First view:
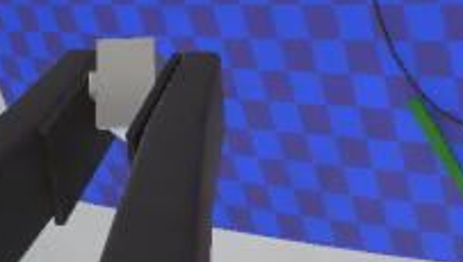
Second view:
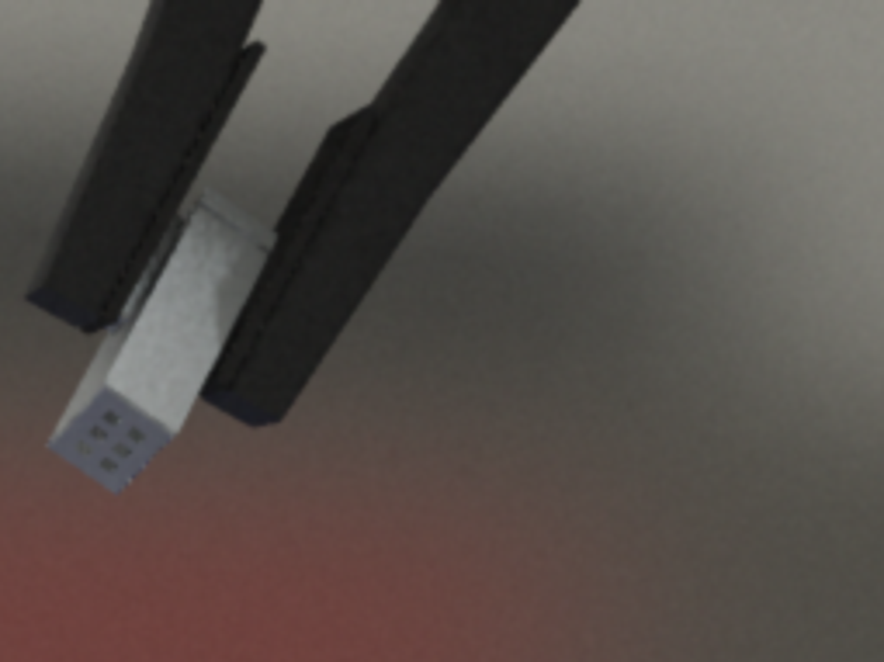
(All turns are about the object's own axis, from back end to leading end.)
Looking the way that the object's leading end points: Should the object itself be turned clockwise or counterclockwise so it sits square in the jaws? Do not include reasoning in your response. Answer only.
Clockwise

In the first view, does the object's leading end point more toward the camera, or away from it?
Away
